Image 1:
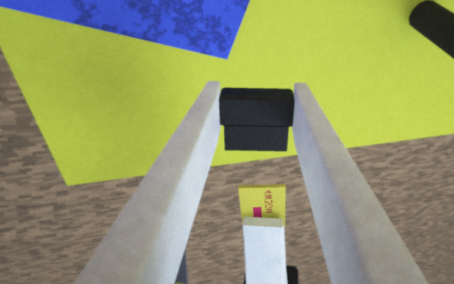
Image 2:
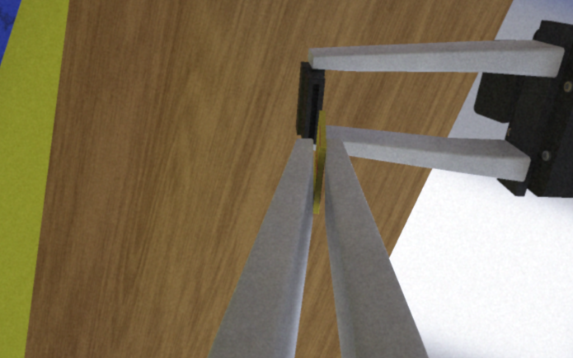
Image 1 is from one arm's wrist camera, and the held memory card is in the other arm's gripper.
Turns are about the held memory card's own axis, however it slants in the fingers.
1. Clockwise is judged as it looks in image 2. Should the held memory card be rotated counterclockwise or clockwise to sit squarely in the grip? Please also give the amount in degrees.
5° counterclockwise
